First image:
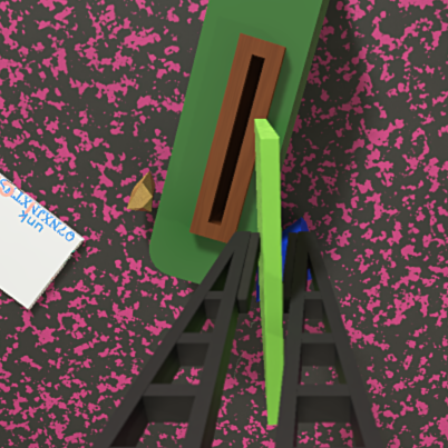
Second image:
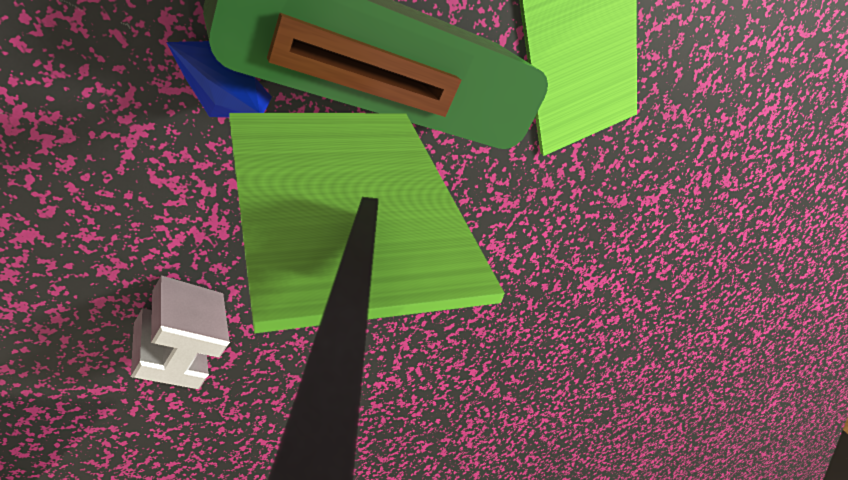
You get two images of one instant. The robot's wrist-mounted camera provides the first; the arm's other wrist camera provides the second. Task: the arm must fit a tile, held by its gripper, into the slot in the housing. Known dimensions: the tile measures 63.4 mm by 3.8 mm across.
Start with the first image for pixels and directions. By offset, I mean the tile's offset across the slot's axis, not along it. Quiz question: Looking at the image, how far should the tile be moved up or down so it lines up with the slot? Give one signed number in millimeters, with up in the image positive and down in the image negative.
+23.1 mm
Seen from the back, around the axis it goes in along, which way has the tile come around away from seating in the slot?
Counterclockwise
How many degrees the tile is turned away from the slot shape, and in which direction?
16.7° counterclockwise
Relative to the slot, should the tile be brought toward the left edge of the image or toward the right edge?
It should be brought toward the left edge.
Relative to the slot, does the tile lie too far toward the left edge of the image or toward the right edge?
It lies too far toward the right edge.
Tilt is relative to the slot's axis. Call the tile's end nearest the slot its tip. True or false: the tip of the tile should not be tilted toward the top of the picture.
True
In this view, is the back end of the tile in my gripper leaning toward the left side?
No
